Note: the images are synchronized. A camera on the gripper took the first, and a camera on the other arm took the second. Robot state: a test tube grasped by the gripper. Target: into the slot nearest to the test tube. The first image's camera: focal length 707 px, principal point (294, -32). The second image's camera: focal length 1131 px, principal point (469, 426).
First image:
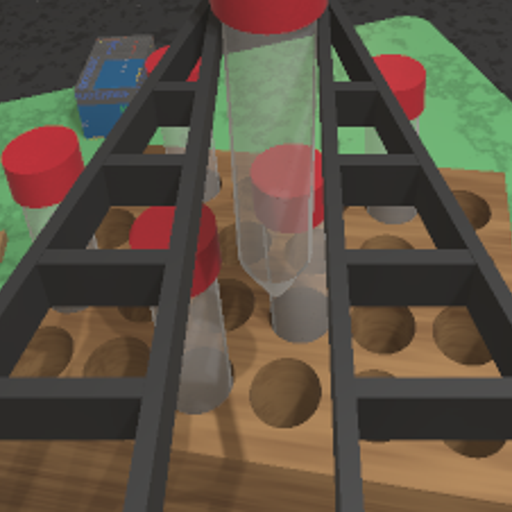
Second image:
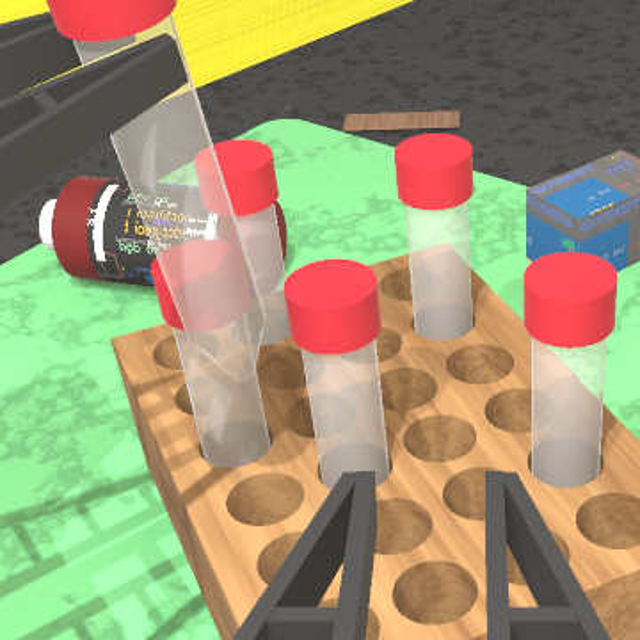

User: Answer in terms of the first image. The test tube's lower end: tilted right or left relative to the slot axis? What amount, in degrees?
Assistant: 2 degrees left
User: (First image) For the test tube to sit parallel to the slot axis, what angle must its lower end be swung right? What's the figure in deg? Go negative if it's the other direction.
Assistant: 2
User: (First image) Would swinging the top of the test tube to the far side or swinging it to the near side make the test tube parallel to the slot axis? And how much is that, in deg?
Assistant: 8 degrees to the far side
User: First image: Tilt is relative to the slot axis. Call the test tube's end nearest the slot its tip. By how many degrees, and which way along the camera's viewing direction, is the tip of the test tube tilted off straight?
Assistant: 8° away from the camera
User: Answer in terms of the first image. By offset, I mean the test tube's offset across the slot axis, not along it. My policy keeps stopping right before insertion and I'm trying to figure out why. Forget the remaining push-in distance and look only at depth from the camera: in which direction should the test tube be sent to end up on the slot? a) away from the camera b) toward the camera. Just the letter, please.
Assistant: b
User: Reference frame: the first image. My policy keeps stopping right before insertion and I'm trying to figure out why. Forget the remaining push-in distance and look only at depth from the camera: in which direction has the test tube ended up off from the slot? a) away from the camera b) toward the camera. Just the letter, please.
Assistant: a
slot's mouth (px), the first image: (285, 391)
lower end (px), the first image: (276, 288)
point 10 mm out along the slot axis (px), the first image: (283, 369)
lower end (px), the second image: (244, 375)
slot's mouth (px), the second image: (265, 498)
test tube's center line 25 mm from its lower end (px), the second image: (217, 299)
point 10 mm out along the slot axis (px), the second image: (259, 471)
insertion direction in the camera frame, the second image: [0.03, 0.77, 0.64]
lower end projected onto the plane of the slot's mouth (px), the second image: (269, 496)
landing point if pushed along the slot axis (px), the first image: (285, 388)
